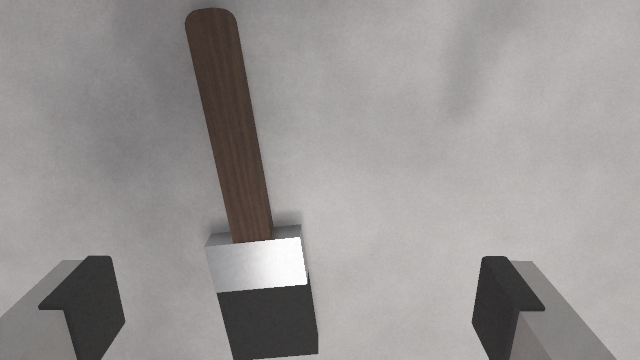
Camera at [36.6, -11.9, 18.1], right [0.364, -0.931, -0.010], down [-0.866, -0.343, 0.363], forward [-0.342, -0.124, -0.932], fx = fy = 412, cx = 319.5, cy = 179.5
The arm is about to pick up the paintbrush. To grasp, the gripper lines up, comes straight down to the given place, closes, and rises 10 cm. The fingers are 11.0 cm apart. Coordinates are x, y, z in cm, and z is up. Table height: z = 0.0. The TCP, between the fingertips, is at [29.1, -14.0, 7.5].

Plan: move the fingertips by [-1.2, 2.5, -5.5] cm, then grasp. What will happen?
The fingers miss it, and close on air.

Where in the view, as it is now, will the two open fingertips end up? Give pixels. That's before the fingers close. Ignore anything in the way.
[116, 216] and [368, 216]

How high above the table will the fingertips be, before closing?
2.0 cm
